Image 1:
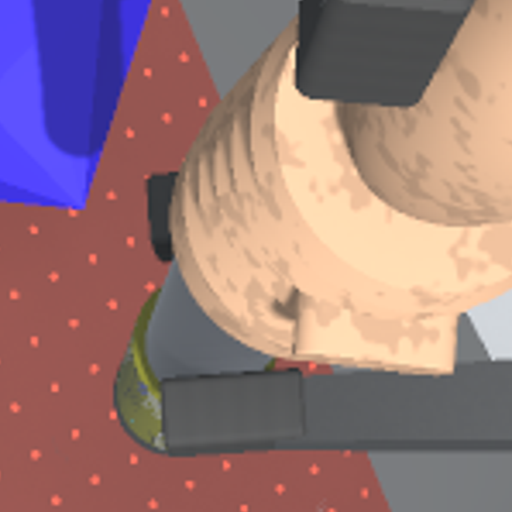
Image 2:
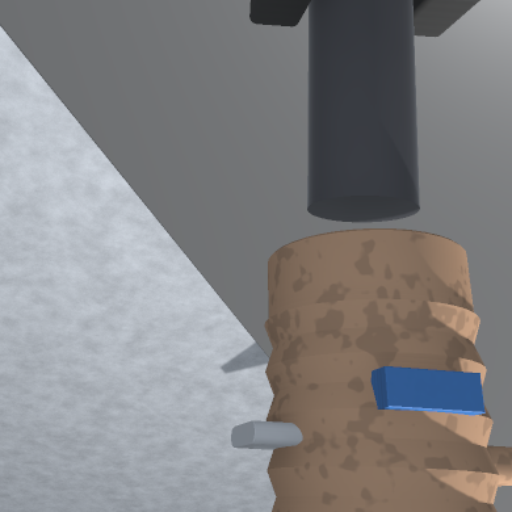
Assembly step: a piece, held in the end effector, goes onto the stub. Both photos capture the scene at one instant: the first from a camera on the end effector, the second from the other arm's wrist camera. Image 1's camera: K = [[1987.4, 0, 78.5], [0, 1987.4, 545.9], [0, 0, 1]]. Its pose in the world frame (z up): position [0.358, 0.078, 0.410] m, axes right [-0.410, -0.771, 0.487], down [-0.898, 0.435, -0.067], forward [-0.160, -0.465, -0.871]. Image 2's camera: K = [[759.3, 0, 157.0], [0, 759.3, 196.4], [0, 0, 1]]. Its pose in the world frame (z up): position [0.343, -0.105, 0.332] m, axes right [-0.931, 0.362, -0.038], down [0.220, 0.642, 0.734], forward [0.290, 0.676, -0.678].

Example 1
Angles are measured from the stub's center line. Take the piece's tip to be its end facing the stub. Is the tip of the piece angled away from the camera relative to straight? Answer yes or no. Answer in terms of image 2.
yes
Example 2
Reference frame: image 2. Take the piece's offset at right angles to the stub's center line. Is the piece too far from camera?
No
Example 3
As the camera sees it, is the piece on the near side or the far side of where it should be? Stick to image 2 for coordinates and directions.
the near side
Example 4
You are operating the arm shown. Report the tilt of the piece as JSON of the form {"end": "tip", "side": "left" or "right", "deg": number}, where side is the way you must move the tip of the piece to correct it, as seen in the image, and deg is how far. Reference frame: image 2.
{"end": "tip", "side": "right", "deg": 3.0}
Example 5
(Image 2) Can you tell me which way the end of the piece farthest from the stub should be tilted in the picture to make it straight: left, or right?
Left
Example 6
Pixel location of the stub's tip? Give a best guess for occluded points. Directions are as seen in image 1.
[260, 251]
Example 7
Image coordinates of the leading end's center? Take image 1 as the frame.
[305, 224]
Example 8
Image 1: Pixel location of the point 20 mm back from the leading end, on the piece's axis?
[376, 171]
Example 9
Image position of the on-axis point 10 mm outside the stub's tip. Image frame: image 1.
[274, 228]
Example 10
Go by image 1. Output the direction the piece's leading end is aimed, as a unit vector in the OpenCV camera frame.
[-0.16, 0.04, 0.99]
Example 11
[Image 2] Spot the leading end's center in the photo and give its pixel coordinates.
[364, 260]
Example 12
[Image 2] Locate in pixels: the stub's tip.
[362, 209]
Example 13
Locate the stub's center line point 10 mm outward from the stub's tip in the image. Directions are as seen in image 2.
[363, 286]
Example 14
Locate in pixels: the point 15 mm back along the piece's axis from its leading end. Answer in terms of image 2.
[372, 384]
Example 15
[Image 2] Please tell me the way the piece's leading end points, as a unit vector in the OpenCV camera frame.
[0.04, -0.92, 0.38]
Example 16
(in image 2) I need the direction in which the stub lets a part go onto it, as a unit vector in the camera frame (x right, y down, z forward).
[0.06, -0.96, 0.26]
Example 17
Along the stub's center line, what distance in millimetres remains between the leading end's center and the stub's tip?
7.2 mm
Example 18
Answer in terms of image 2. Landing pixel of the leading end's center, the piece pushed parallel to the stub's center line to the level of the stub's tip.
[363, 203]
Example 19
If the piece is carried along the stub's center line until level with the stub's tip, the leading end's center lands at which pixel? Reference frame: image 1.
[293, 240]
